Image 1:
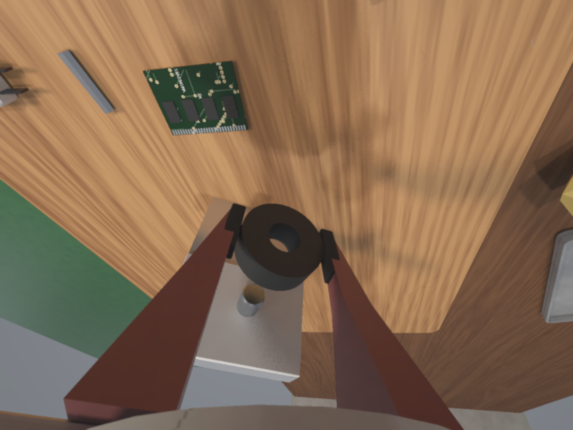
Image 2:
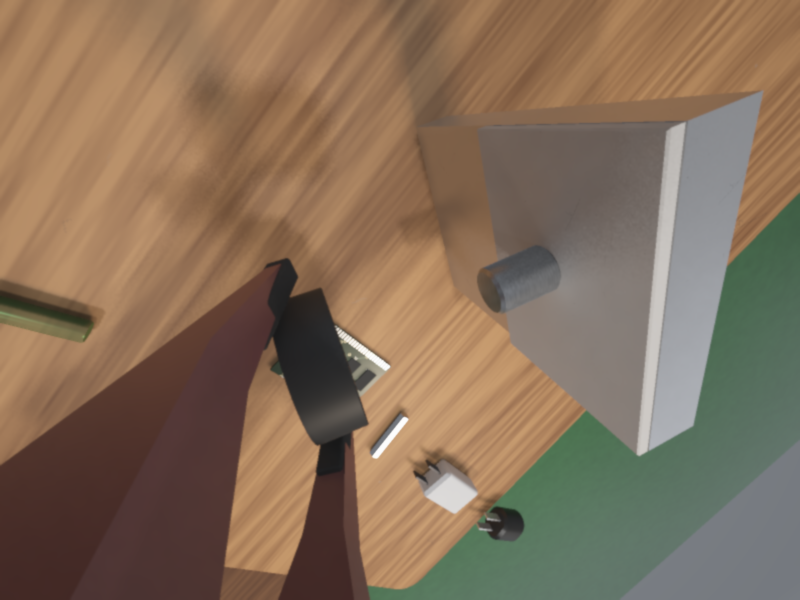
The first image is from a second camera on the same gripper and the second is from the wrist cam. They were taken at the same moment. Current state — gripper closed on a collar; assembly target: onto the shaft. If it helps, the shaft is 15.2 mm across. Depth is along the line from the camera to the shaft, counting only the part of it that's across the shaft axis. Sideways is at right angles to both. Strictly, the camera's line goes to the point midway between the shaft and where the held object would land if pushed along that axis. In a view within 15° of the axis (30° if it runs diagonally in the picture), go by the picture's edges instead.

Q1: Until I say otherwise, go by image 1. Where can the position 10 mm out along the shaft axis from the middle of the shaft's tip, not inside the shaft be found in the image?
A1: (257, 287)
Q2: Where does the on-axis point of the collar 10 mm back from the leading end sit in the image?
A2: (281, 241)
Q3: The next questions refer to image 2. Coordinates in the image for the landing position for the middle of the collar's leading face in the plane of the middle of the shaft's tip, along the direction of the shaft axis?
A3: (486, 291)
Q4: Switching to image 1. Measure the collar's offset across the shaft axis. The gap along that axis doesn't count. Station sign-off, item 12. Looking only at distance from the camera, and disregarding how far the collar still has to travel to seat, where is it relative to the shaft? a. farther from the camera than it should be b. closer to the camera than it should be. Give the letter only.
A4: a
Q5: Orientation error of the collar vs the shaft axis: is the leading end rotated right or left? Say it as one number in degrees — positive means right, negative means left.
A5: -4.7
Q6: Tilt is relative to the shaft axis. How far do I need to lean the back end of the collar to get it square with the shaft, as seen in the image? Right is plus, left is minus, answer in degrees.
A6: -4.7°
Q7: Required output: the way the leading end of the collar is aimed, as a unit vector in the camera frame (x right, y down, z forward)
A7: [-0.39, 0.61, 0.69]
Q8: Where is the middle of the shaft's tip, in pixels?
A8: (254, 294)
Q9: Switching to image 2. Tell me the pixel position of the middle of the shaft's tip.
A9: (488, 292)
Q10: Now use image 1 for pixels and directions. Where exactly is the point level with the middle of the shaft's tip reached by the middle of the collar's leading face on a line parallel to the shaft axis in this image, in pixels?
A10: (253, 291)
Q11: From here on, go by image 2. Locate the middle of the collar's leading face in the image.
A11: (345, 354)
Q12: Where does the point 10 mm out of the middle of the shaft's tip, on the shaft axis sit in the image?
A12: (459, 305)
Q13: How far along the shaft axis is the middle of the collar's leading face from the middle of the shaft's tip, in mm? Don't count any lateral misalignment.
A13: 46.4 mm
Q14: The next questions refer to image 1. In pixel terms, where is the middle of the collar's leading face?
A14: (274, 252)
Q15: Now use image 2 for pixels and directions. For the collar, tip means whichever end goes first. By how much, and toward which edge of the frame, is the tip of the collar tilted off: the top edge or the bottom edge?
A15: 3.9° toward the bottom edge
